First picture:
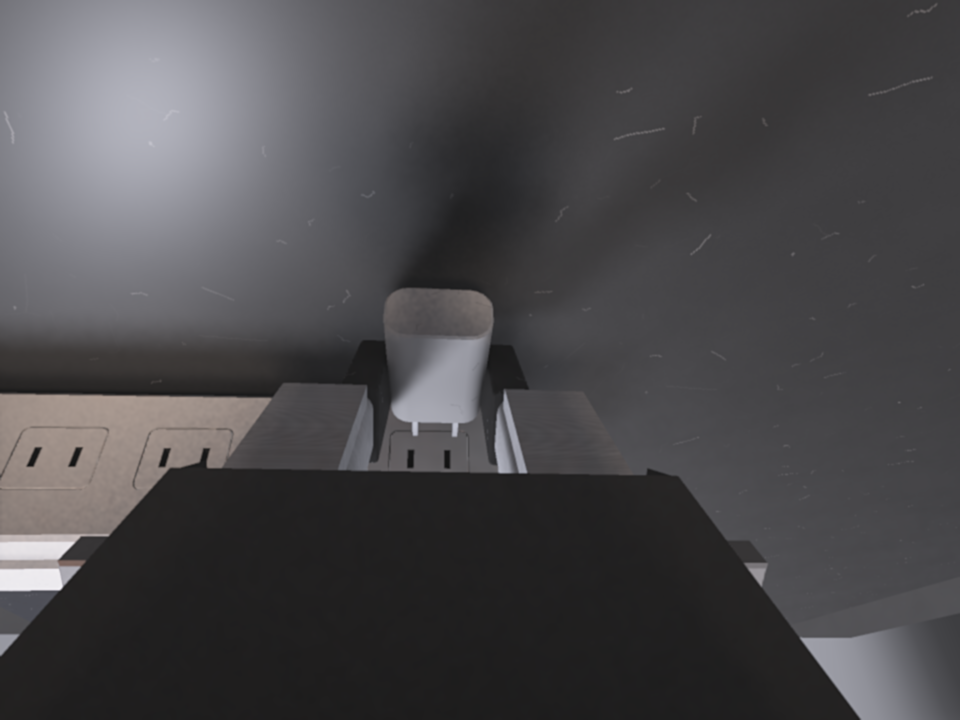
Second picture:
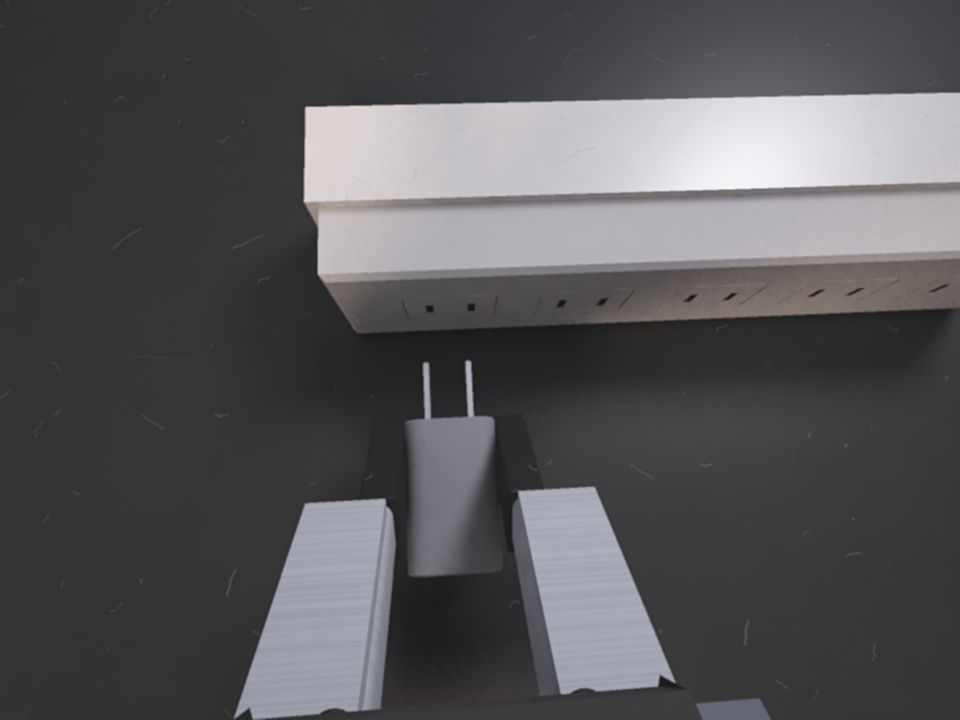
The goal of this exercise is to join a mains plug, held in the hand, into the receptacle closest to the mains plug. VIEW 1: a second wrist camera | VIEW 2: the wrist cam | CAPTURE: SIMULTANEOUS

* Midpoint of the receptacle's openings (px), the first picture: (429, 459)
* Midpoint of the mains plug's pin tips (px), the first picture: (435, 427)
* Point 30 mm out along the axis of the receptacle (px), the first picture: (429, 417)
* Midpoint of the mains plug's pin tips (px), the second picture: (447, 363)
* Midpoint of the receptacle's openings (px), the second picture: (450, 308)
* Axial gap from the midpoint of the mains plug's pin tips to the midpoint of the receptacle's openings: 16.5 mm
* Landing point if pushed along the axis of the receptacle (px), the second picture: (444, 311)
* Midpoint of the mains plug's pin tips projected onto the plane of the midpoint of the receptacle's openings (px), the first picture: (434, 449)
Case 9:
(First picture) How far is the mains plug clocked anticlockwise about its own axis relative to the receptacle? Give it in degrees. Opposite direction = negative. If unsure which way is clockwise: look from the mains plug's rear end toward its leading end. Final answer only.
-1
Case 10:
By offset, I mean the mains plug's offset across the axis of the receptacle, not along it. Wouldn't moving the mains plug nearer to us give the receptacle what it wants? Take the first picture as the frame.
Yes
